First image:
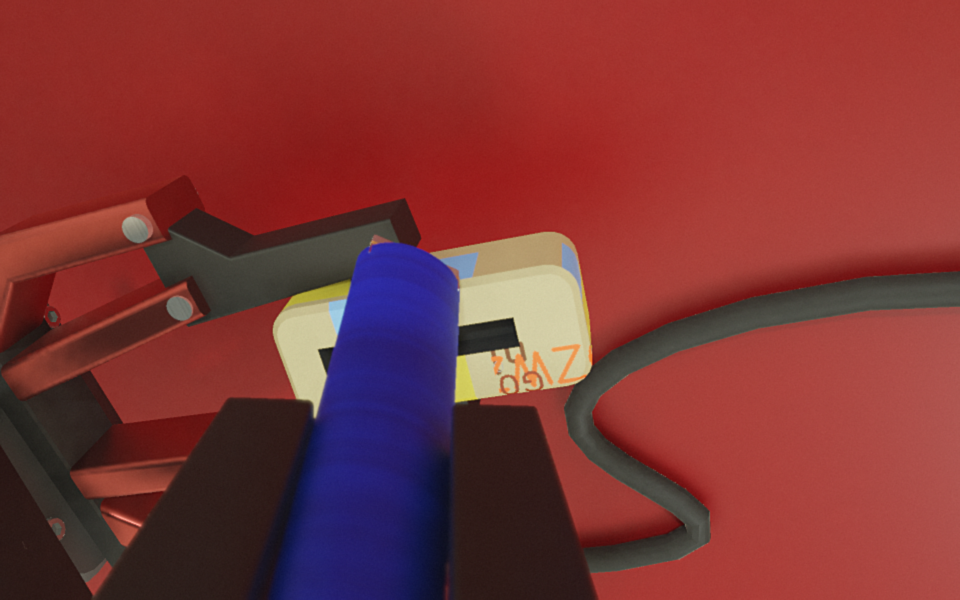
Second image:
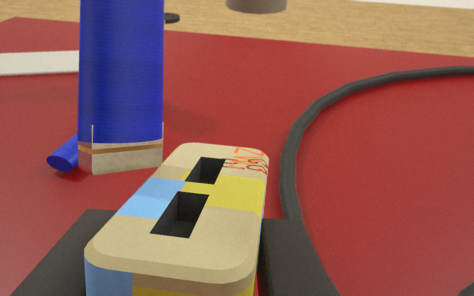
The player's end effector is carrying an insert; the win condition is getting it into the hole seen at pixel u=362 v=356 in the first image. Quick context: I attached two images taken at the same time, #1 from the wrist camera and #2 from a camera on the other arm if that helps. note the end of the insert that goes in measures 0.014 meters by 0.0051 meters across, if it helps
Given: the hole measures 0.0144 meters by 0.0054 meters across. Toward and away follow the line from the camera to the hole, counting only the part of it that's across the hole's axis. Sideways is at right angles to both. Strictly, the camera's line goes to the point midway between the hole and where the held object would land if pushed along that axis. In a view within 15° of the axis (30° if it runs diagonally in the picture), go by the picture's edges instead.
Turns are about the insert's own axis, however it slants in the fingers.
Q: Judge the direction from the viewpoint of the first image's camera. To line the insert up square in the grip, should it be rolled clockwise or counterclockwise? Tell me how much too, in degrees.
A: 22 deg counterclockwise
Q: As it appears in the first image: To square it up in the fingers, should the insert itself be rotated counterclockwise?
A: yes
